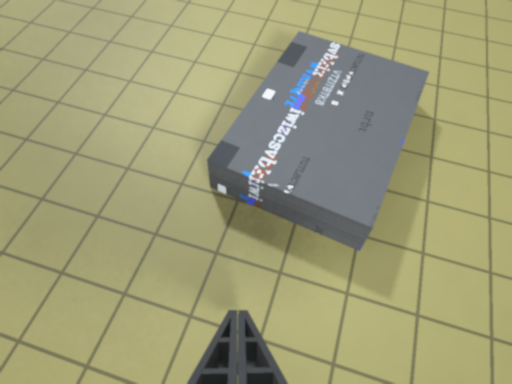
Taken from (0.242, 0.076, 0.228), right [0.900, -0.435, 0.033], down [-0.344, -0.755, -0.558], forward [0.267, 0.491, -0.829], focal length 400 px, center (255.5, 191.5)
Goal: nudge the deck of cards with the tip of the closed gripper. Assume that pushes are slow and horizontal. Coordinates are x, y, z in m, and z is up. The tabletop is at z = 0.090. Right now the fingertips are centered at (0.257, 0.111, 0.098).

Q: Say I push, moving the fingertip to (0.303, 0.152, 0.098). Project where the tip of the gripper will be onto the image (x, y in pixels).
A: (298, 178)

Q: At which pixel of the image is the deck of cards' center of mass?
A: (325, 126)

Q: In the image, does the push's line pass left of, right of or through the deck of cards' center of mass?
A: Through it

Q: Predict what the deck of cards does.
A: It slides along with almost no turn.
